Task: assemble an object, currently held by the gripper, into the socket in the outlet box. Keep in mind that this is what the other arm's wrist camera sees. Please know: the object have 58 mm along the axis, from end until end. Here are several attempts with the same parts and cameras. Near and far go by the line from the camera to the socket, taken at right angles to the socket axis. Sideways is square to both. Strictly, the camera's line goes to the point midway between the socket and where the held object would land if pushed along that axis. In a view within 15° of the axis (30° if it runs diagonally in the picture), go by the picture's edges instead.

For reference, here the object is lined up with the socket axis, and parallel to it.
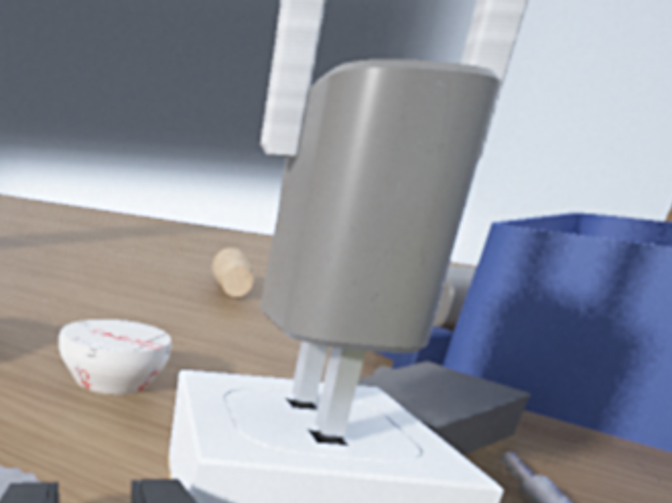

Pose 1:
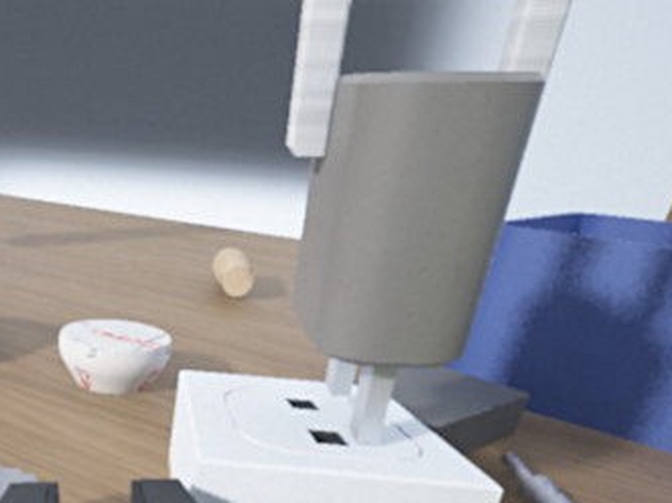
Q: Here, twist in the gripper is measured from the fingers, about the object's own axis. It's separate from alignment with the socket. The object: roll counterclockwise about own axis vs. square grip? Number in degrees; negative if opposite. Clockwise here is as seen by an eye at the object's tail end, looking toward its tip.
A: 0.0

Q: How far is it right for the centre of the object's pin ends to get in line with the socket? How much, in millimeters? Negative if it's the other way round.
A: -6
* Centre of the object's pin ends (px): x=349, y=413

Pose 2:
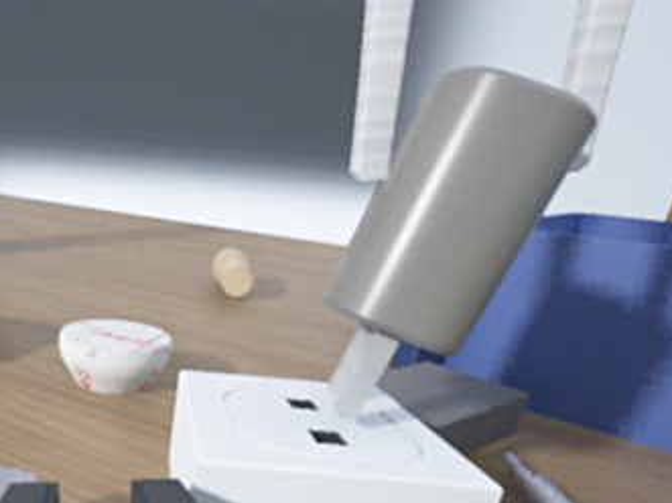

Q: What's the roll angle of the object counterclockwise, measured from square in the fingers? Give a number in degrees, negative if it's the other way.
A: -11.9

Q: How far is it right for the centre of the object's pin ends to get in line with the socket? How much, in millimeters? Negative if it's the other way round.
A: -4
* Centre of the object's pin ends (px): x=338, y=404

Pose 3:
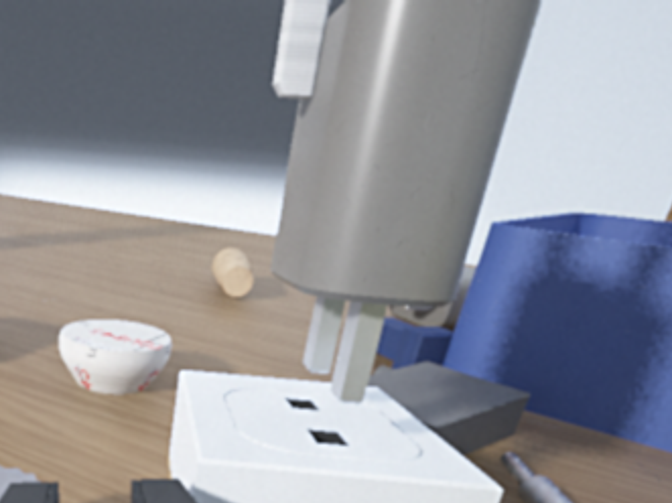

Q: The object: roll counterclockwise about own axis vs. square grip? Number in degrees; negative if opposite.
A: 0.0

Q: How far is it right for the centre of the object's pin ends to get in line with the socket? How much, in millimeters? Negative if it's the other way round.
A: -1
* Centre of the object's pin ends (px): x=329, y=383

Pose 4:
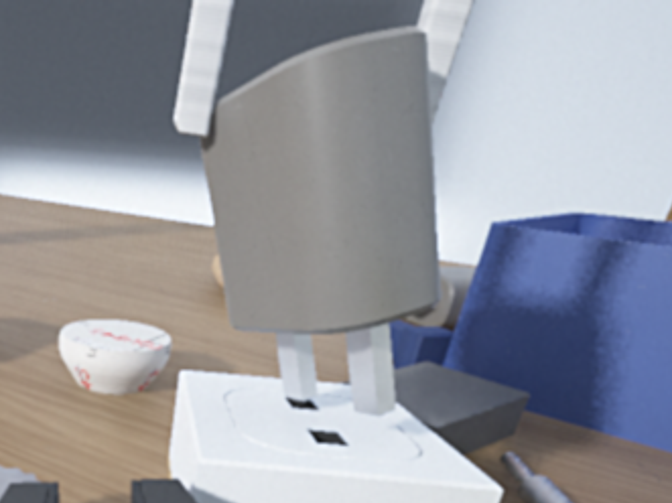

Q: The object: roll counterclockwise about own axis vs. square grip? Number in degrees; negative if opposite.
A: 23.9

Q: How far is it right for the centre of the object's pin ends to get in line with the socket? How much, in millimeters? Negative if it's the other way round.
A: -3
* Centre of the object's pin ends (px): x=335, y=404

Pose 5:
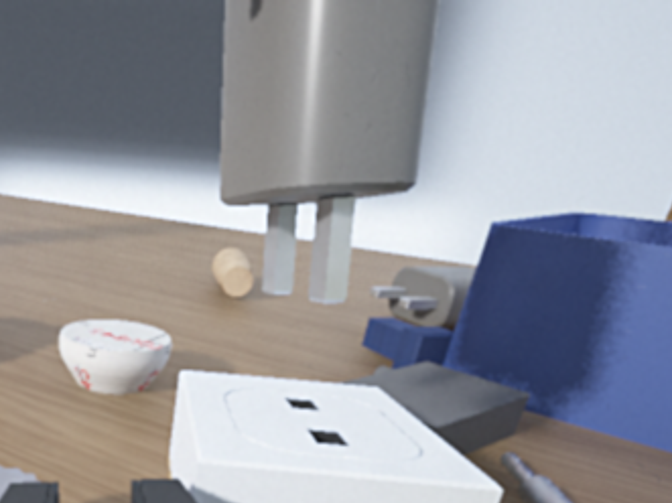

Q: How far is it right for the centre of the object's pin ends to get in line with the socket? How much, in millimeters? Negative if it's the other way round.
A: 7
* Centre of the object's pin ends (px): x=299, y=297

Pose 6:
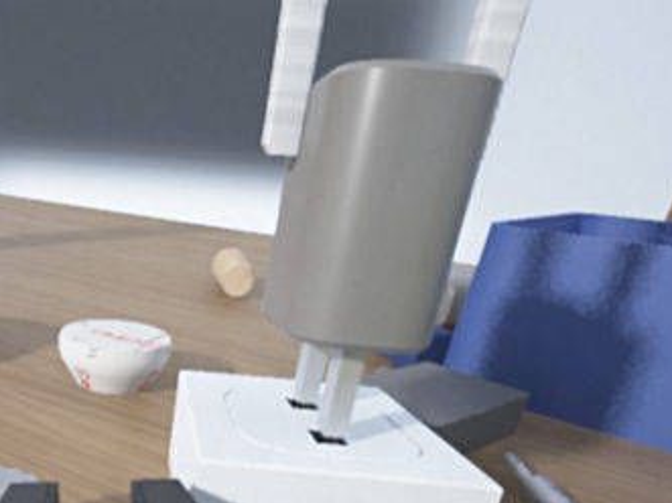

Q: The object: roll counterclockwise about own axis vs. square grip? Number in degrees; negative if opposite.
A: 0.0

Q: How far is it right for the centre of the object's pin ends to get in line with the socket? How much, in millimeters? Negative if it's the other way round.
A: 0
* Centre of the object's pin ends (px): x=316, y=416

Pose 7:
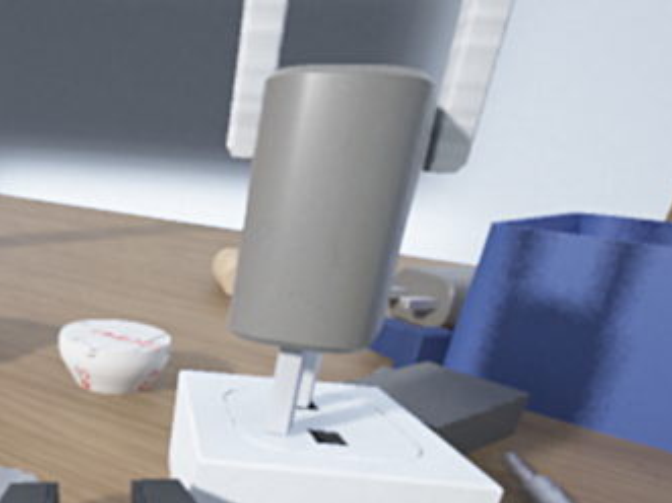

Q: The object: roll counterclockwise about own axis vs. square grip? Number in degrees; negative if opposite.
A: -22.5

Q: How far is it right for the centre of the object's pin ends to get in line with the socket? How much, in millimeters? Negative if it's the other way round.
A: 5
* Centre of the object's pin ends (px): x=289, y=416
